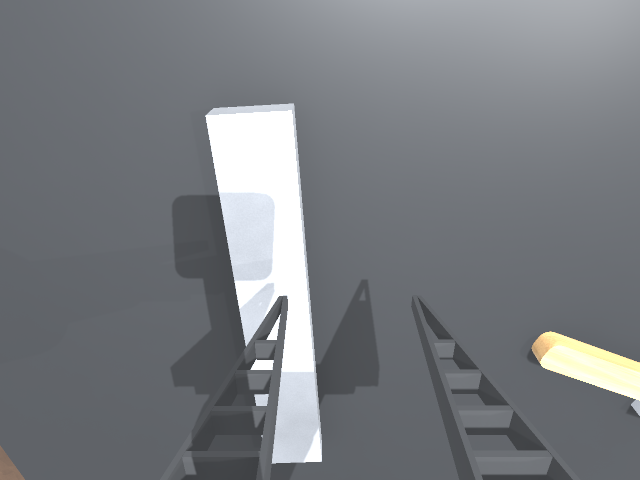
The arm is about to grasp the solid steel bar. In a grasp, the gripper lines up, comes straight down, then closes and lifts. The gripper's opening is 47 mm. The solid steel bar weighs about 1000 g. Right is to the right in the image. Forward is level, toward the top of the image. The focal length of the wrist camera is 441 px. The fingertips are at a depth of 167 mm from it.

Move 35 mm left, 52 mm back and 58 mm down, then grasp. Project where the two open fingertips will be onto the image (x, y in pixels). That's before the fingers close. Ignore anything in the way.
(234, 316) and (319, 316)

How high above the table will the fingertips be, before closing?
8 mm

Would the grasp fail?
No.

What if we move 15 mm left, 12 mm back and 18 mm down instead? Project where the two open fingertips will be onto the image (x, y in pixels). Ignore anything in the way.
(256, 299) and (366, 298)

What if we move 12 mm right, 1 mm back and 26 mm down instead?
(319, 269) and (428, 268)

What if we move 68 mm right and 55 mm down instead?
(433, 235) and (530, 235)

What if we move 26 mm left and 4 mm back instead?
(220, 309) and (343, 309)

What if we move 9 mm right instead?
(311, 301) and (435, 301)

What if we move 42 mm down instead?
(294, 248) and (395, 247)

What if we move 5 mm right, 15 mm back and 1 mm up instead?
(301, 334) and (421, 334)
